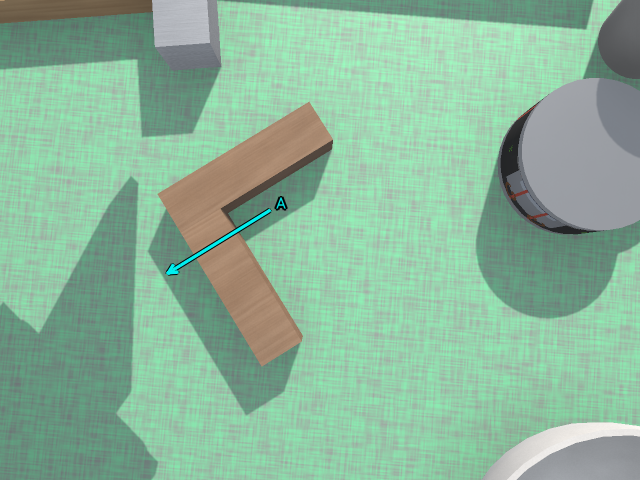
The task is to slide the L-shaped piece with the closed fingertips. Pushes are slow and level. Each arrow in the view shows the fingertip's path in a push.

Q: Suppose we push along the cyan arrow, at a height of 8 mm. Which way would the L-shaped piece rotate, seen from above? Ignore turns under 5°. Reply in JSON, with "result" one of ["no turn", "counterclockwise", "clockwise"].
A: {"result": "no turn"}
